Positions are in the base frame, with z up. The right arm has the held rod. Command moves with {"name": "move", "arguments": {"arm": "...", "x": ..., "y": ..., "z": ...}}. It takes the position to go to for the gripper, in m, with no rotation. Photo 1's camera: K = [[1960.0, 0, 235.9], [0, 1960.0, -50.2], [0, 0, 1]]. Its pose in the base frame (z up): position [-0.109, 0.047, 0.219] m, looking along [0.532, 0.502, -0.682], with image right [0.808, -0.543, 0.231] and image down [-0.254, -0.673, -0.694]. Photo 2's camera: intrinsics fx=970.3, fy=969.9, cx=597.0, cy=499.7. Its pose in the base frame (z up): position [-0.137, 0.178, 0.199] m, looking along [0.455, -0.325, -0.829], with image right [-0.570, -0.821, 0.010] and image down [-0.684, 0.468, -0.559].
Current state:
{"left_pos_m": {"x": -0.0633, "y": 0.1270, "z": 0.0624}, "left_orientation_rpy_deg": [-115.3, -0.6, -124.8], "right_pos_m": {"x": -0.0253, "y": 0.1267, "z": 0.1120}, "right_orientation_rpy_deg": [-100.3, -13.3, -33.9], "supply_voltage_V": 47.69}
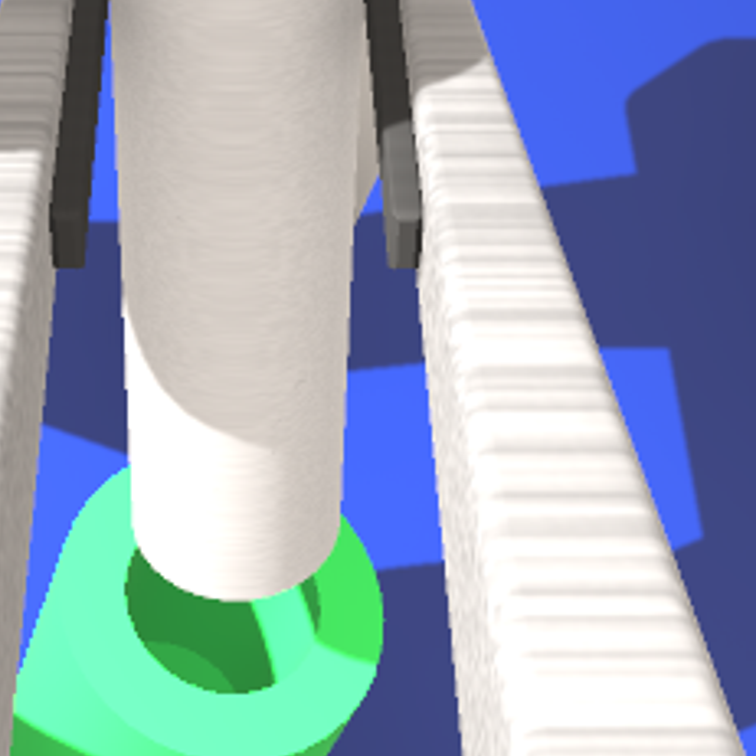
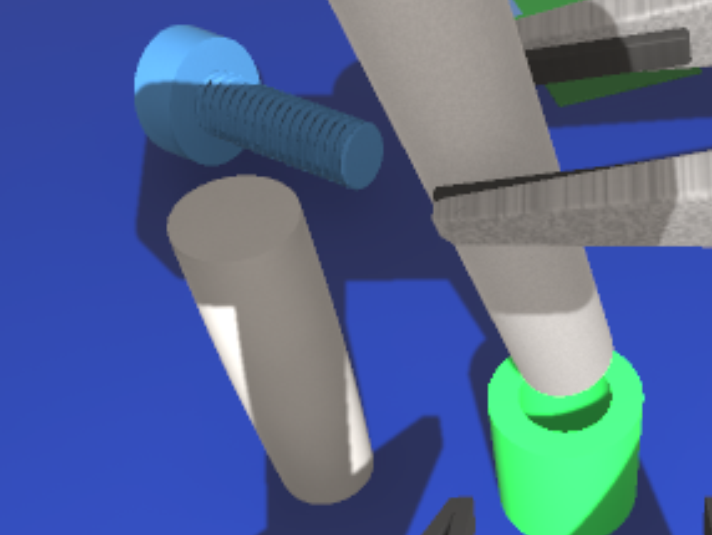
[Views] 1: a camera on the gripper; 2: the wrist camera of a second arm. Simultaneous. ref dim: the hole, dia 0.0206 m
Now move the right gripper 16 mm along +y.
{"name": "move", "arguments": {"arm": "right", "x": -0.0253, "y": 0.1427, "z": 0.1120}}
